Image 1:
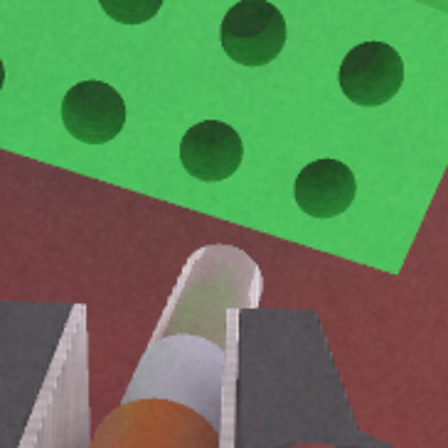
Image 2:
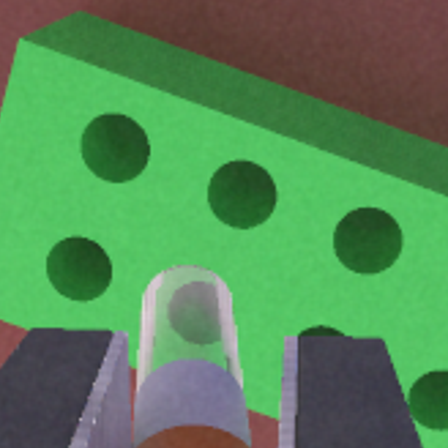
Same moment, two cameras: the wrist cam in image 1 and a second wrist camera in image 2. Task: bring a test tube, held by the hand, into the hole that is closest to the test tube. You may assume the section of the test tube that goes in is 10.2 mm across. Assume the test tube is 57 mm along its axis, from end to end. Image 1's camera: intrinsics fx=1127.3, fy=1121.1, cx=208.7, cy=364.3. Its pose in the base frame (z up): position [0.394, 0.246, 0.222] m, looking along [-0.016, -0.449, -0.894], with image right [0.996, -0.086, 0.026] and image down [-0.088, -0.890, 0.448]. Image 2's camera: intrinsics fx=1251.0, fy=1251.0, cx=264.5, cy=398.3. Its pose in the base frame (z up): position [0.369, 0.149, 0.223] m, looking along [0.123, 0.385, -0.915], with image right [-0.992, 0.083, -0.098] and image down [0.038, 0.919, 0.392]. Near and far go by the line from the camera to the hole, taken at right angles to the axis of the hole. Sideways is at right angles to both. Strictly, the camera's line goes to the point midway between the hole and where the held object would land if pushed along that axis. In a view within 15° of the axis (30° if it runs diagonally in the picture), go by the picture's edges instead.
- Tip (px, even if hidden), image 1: (222, 280)
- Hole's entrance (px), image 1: (211, 151)
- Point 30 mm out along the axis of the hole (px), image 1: (217, 209)
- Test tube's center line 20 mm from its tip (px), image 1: (198, 346)
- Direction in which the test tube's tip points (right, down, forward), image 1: [0.14, -0.43, 0.89]
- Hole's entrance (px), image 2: (242, 194)
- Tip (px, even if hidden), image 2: (187, 305)
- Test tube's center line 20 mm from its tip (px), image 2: (189, 375)
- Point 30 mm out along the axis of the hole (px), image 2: (215, 251)
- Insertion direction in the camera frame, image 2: [0.10, -0.39, 0.91]
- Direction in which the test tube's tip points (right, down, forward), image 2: [-0.07, -0.41, 0.91]
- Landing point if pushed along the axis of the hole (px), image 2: (242, 189)
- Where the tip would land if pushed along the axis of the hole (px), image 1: (210, 156)
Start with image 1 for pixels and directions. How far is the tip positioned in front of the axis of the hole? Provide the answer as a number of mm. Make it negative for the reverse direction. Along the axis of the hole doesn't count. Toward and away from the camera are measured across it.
-1
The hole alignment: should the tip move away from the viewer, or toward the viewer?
Toward
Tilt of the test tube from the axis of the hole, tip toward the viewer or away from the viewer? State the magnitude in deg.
2 degrees away
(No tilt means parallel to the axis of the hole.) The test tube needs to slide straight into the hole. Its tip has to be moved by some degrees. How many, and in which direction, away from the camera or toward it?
2 degrees, toward the camera.
